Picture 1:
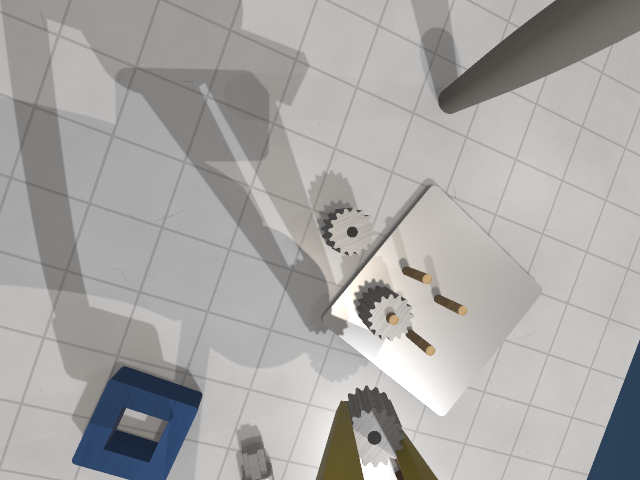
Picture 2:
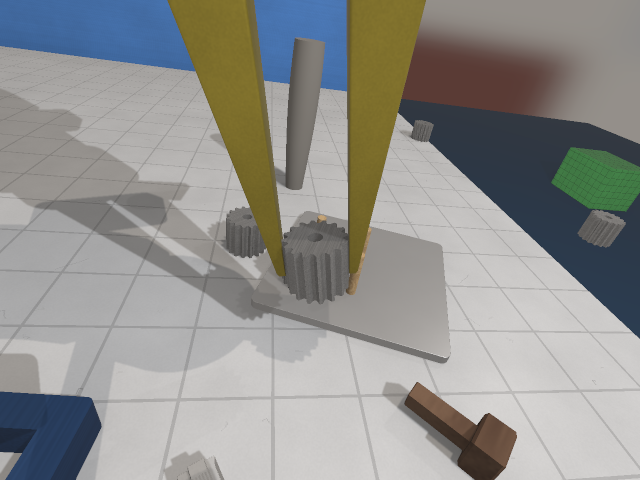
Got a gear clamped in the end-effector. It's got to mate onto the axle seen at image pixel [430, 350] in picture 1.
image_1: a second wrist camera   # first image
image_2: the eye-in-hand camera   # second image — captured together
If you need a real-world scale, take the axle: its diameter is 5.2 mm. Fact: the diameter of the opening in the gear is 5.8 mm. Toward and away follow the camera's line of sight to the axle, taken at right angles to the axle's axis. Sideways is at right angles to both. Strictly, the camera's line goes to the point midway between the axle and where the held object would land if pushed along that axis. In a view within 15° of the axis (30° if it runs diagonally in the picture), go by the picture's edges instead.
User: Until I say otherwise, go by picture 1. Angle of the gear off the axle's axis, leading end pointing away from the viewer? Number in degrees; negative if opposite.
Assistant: +10
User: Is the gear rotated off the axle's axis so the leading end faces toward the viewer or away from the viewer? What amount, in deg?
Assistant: Away, 10°
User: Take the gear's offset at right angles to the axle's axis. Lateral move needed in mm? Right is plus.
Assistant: 43.0 mm
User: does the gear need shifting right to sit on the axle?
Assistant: yes
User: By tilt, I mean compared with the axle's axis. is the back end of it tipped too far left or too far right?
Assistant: left
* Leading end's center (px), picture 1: [367, 411]
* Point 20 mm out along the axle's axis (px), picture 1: [451, 368]
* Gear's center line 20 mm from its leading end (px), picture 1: [373, 435]
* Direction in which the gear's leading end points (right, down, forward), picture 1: [0.00, 0.00, 1.00]
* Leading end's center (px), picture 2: [318, 282]
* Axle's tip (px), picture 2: [360, 254]
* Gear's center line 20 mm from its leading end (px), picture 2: [315, 241]
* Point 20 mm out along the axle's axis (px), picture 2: [368, 220]
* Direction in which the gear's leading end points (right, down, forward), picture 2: [0.05, 0.83, 0.56]
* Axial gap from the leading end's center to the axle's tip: 9.9 mm
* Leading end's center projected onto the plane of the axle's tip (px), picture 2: [314, 300]
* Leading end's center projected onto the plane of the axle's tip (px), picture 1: [361, 400]
